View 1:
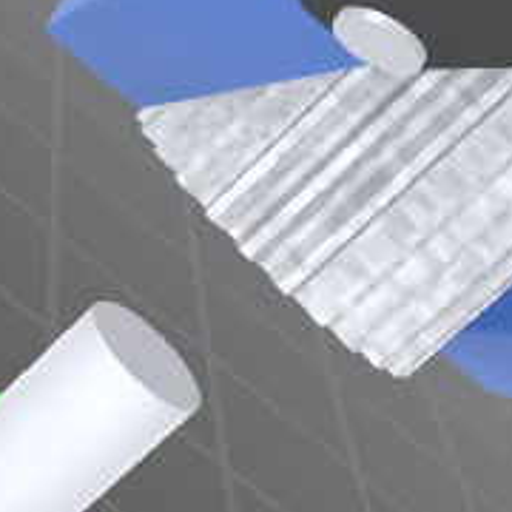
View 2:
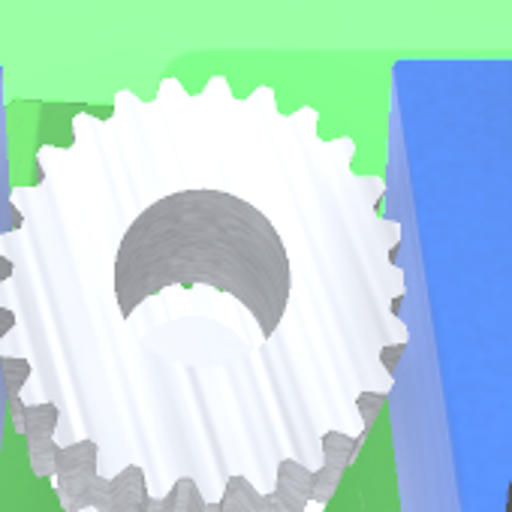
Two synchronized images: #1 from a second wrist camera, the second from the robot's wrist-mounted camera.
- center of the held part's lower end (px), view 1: (271, 239)
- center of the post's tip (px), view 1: (147, 355)
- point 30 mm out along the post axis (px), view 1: (469, 55)
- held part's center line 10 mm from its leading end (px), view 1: (381, 136)
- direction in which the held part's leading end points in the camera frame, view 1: [-0.65, 0.69, 0.33]
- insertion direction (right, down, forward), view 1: [-0.61, 0.67, 0.42]
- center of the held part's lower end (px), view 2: (191, 360)
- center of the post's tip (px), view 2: (191, 387)
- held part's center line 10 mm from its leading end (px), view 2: (196, 319)
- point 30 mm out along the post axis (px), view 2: (190, 311)
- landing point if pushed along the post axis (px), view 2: (191, 387)
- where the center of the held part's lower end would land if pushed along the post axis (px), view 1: (147, 355)

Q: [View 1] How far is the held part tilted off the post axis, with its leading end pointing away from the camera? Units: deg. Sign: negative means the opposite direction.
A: -6

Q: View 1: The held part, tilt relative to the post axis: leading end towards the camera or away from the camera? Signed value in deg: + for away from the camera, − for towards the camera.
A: -6
